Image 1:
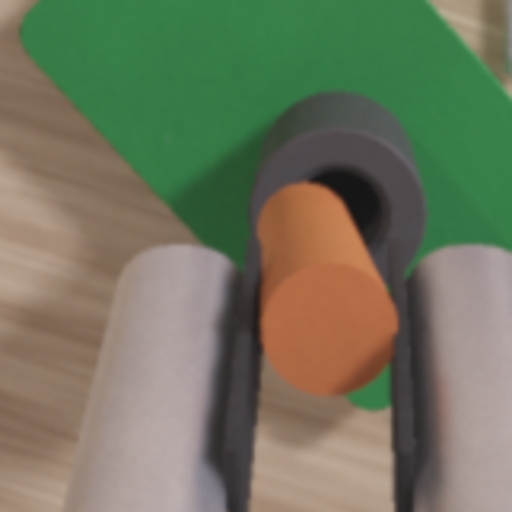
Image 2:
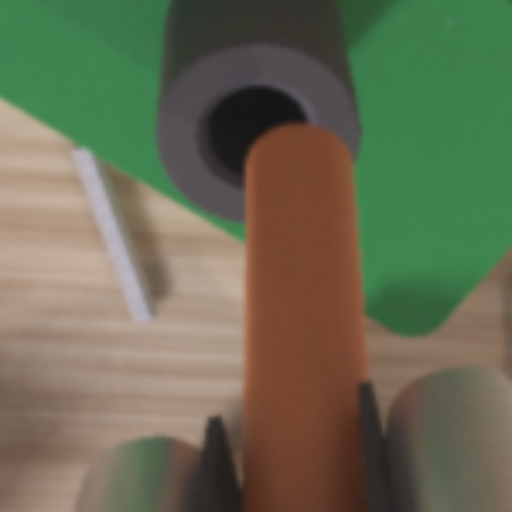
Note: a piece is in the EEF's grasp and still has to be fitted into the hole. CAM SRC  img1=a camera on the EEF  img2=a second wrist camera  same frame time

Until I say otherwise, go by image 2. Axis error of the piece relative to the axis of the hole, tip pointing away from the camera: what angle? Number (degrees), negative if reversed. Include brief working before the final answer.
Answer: Tip at [299, 168]
50 mm back along its center line: [309, 490]
If it were straight, that would be at [326, 438]
The difference has a component of 53.1 px farther from the camera
At about 9.24 px/mm, that's 53.1 / 9.24 = 5.7 mm
Its rear end leans asin(5.7 / 50) = 7° that way, so its tip points closer to the camera
=> -7

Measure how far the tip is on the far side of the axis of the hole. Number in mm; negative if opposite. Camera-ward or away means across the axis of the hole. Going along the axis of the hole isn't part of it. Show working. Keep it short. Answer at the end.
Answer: Image 2: tip at [299, 168], hole at [258, 136]
Image 1: tip at [304, 229], hole at [337, 216]
Let g be the gap along the axis, d the offset away from image 2's camera, and s the offset to the right in image 2
s ≈ 4.3 mm
In image 2 it looks 3.8 mm out along the axis: 0.44 g + 0.9 d - 0.02 s = 3.8
In image 1 it looks 1.6 mm out along the axis: 0.24 g - 0.96 d - 0.18 s = 1.6
Solving: g = 9.2 mm, d = -0.2 mm
=> -0.2

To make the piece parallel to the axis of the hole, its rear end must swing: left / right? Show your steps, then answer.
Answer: Tip at [299, 168]
50 mm back along its center line: [309, 490]
If it were straight, that would be at [326, 438]
The difference has a component of 20.3 px left
At about 11.68 px/mm, that's 20.3 / 11.68 = 1.7 mm
Its rear end leans asin(1.7 / 50) = 2° that way, so its tip points right
=> Right

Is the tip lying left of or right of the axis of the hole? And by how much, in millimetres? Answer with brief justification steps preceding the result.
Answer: Tip at [299, 168], hole at [258, 136]
Gap along the axis ≈ 9.2 mm
Pushed straight in, it lands at [295, 132]
Its miss has a component of 37.6 px right
Scale that way ≈ 8.65 px/mm
Offset = 37.6 / 8.65 = 4.3 mm
=> Right, 4.3 mm

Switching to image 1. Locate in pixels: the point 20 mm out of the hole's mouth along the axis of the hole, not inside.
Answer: [338, 255]

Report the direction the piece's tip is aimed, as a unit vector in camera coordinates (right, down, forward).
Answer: [-0.07, -0.19, 0.98]

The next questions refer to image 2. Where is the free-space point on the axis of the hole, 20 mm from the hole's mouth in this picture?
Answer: [262, 219]

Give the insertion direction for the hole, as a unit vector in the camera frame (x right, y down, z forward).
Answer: [-0.04, -0.55, 0.83]

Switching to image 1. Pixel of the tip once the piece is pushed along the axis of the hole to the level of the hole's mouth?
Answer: [305, 212]

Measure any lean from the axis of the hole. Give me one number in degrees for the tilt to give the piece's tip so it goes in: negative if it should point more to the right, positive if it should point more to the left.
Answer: -3°
